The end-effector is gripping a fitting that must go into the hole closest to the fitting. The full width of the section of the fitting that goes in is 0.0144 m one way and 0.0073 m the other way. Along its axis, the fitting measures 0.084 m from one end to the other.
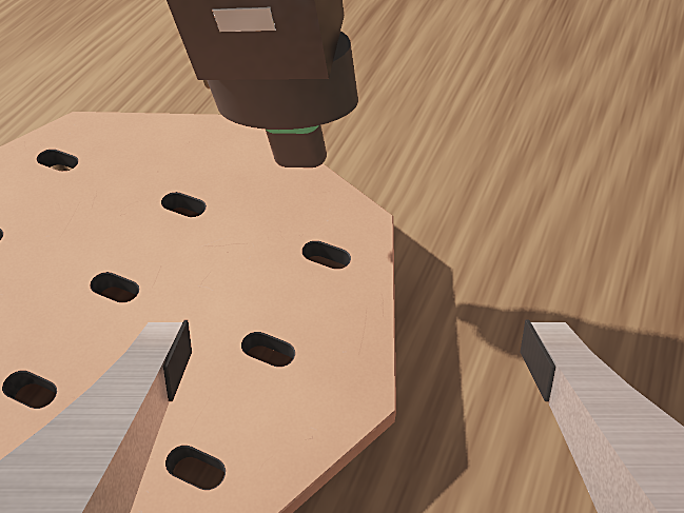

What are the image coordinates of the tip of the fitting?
[300, 158]

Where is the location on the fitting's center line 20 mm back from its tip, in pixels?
[285, 97]

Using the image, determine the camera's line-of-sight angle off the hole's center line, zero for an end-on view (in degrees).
40

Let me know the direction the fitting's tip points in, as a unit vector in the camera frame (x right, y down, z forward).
[0.14, 0.51, 0.85]

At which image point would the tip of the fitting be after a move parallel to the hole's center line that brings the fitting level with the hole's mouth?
[305, 232]

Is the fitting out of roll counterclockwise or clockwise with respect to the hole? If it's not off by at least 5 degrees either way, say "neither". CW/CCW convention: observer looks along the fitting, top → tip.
Counterclockwise

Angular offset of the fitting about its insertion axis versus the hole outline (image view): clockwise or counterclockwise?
counterclockwise

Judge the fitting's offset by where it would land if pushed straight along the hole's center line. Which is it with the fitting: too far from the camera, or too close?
Too far from the camera, 9 mm.

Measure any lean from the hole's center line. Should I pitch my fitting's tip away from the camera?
No.

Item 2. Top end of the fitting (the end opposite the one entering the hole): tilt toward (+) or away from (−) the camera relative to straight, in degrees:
3°

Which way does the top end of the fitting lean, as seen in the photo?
Left

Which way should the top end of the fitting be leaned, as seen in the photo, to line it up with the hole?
Right
